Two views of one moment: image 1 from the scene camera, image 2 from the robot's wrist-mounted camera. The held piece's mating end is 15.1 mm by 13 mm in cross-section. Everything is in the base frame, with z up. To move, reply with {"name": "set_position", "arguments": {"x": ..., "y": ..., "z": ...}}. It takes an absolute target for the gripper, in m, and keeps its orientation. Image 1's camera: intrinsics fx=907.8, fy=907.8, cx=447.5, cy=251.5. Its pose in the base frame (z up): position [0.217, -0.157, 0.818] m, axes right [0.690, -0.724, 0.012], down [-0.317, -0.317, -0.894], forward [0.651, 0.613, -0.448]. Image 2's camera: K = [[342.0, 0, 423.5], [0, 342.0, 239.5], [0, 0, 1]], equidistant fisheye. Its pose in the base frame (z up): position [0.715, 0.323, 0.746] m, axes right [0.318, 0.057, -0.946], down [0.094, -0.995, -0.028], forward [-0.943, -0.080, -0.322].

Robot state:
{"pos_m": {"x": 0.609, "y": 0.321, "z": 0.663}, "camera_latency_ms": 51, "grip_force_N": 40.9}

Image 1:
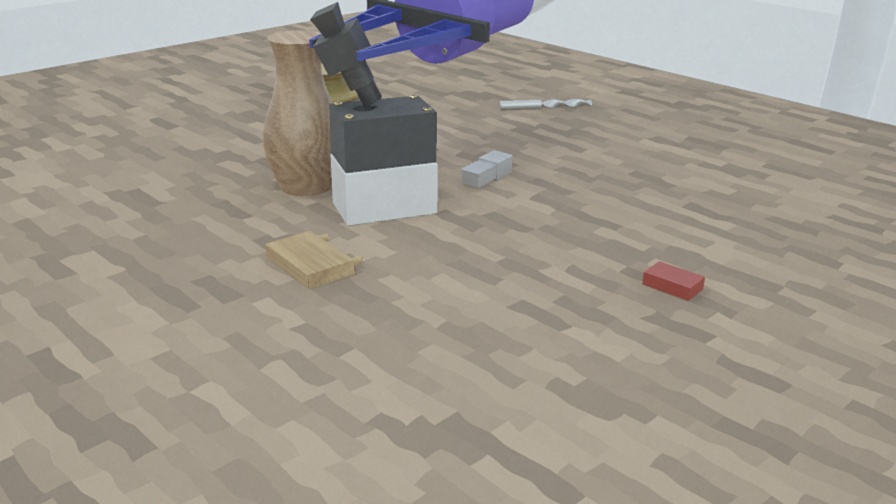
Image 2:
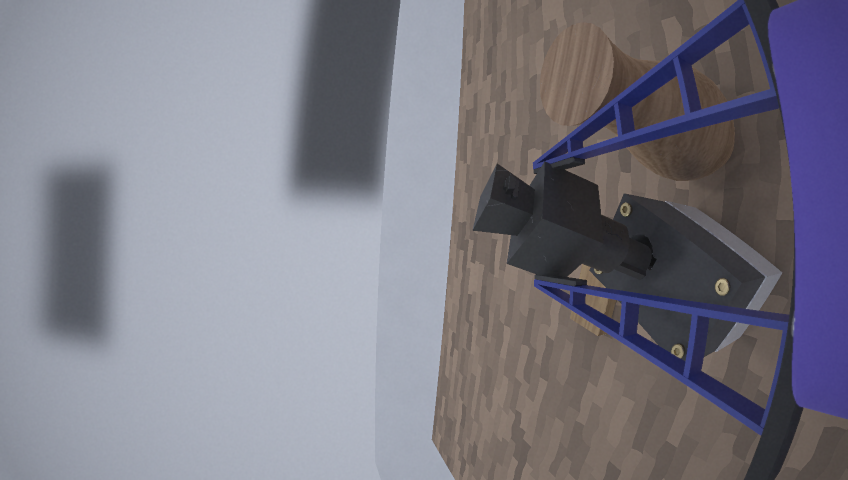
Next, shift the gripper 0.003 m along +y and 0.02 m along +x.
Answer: {"name": "set_position", "arguments": {"x": 0.629, "y": 0.324, "z": 0.663}}
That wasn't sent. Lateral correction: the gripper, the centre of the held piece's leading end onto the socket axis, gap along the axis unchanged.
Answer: {"name": "set_position", "arguments": {"x": 0.604, "y": 0.324, "z": 0.663}}
